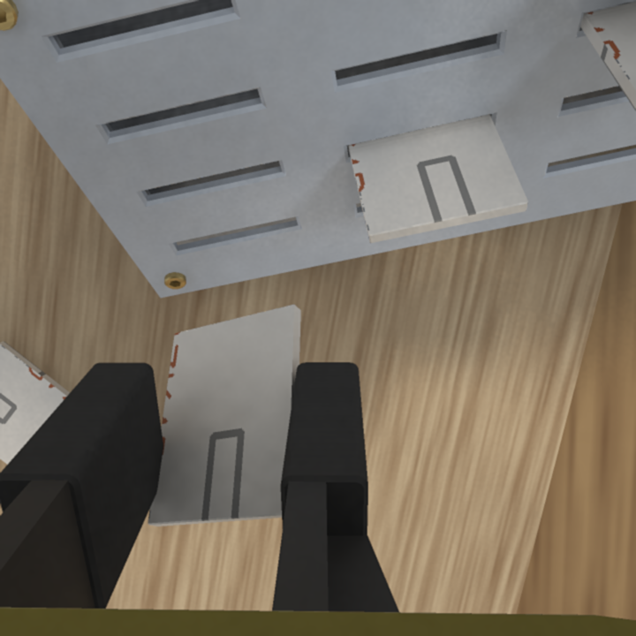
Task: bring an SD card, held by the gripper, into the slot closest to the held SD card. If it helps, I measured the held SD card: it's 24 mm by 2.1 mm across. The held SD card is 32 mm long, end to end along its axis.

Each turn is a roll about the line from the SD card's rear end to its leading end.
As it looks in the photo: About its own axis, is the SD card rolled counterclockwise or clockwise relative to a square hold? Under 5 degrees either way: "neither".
counterclockwise

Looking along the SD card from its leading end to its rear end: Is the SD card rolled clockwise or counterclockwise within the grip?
clockwise

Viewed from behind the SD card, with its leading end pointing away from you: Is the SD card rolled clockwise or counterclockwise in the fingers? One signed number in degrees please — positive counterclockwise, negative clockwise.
25

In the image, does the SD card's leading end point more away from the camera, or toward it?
away
